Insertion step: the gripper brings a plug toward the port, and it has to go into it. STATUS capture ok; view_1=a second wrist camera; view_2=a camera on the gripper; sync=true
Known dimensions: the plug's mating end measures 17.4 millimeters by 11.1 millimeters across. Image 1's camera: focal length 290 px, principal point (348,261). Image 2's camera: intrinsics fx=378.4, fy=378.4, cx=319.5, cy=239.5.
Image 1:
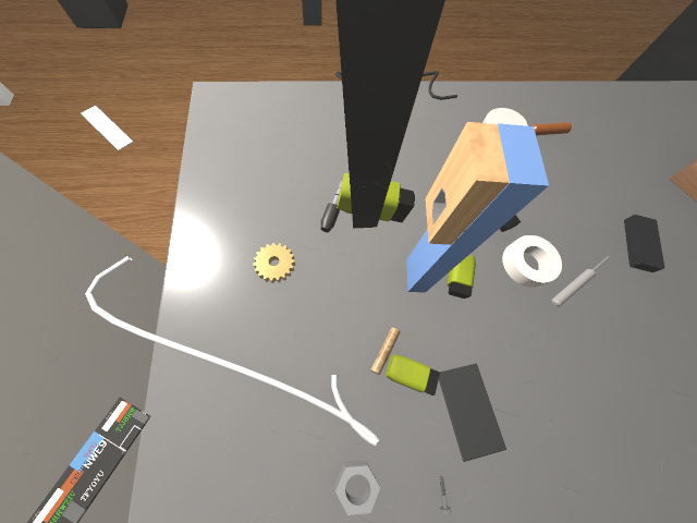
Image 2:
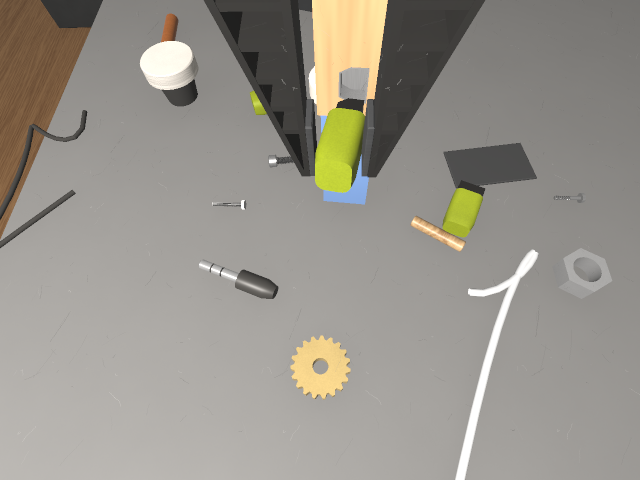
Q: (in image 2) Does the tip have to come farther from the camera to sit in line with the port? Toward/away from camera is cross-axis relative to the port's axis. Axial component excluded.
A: no
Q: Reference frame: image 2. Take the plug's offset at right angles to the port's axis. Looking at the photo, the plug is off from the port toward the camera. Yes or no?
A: No
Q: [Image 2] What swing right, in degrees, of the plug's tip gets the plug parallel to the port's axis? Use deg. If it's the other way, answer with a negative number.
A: -6
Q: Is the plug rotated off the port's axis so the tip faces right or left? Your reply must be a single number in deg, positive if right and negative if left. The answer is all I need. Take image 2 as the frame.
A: +6
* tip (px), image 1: (408,206)
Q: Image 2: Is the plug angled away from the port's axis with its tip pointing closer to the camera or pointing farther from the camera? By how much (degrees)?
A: farther, 6°
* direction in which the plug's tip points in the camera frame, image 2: [0.22, -0.81, 0.54]
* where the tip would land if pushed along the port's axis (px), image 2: (352,90)
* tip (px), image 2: (349,115)
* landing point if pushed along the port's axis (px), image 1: (436,208)
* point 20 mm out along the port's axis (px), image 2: (349,119)
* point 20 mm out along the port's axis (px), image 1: (400,202)
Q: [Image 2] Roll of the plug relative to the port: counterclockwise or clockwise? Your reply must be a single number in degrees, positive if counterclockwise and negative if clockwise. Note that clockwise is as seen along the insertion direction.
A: 0
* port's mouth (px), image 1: (438,205)
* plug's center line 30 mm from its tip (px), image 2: (336,164)
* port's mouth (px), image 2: (353,85)
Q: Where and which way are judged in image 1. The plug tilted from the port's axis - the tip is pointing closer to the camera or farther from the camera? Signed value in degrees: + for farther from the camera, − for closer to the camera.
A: +2
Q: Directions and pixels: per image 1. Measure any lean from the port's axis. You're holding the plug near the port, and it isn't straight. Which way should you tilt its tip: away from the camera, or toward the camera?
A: toward
